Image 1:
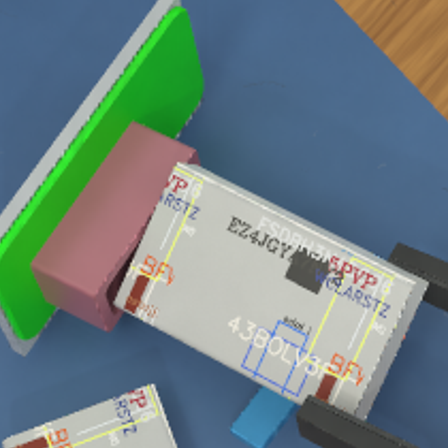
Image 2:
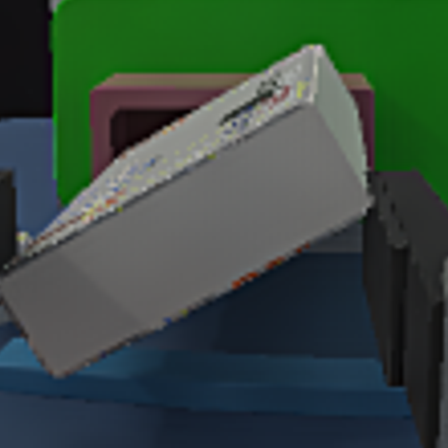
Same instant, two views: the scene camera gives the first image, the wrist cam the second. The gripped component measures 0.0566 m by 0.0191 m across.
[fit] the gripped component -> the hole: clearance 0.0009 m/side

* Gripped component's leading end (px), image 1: [155, 234]
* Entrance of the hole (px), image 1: [153, 241]
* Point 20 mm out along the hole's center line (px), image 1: [199, 263]
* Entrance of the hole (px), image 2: [231, 150]
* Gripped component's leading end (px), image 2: [235, 134]
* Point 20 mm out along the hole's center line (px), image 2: [225, 167]
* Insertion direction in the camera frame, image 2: [0.01, -0.12, 0.99]
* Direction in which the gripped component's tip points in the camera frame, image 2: [0.04, -0.12, 0.99]
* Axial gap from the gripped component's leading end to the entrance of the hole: 1.0 mm
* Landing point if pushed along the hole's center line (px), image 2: [235, 133]
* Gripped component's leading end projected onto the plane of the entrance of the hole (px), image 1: [152, 233]
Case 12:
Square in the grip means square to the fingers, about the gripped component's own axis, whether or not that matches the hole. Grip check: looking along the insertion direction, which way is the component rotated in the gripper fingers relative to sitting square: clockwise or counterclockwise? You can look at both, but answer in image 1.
Counterclockwise
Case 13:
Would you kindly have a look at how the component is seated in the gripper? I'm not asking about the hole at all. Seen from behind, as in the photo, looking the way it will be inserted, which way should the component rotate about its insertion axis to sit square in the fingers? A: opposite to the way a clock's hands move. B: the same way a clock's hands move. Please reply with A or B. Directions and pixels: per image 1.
B
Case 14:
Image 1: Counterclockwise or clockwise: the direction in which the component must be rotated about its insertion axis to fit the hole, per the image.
clockwise
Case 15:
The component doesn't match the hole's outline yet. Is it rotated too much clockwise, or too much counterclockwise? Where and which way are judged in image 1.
It's rotated too much counterclockwise.
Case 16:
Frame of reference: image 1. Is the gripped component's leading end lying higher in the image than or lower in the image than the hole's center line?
Higher
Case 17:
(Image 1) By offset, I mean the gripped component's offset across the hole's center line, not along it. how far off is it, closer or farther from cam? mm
closer, 3.6 mm
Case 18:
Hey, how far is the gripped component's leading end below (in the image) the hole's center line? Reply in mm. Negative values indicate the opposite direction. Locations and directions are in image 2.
-4.2
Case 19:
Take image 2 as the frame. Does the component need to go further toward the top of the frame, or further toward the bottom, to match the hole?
Further toward the bottom
